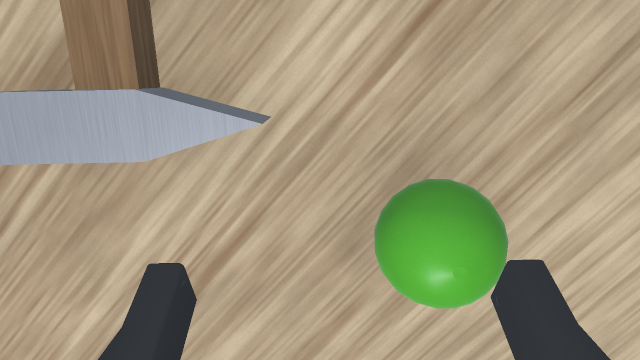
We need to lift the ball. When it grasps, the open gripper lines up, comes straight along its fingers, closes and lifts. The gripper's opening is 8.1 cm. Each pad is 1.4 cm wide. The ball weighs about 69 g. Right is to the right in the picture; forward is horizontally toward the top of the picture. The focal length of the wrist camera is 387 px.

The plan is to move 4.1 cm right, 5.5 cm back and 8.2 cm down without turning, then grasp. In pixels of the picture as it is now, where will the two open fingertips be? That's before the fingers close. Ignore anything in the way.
[332, 297] and [492, 295]

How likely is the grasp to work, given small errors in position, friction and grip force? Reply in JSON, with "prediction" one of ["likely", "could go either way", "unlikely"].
{"prediction": "unlikely"}

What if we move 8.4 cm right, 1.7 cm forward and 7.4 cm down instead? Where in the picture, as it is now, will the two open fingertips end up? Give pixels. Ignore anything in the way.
[434, 162] and [619, 160]

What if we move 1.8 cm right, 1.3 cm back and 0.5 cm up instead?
[257, 336] and [566, 333]

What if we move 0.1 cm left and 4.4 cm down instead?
[227, 222] and [443, 220]

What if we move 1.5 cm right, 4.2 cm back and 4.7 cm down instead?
[273, 315] and [471, 314]

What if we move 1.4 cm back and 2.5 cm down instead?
[219, 280] and [459, 278]

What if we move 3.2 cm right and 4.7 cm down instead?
[313, 220] and [526, 218]

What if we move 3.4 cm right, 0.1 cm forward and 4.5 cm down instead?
[320, 217] and [536, 215]

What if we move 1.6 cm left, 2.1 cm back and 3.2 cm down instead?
[181, 289] and [407, 287]
